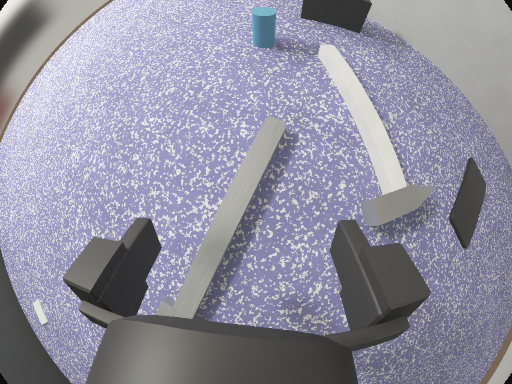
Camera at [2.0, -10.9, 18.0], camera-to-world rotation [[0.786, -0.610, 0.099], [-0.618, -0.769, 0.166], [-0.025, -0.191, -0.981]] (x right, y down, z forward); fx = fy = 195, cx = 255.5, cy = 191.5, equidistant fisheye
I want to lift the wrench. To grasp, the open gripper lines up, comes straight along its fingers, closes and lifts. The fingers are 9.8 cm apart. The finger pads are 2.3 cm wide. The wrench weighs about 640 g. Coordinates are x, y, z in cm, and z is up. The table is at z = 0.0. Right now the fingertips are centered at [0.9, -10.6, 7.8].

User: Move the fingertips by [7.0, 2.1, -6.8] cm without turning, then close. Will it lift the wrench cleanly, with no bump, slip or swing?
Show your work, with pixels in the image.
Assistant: Open fingertips: [242, 167] and [344, 169]
Their height above the table: 1.0 cm
Way in: a finger hits the wrench at [231, 183].
Answer: No.

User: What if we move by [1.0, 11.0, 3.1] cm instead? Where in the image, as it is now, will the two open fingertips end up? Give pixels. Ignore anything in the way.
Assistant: [91, 88] and [220, 57]

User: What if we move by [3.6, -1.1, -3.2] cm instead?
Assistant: [226, 216] and [359, 214]
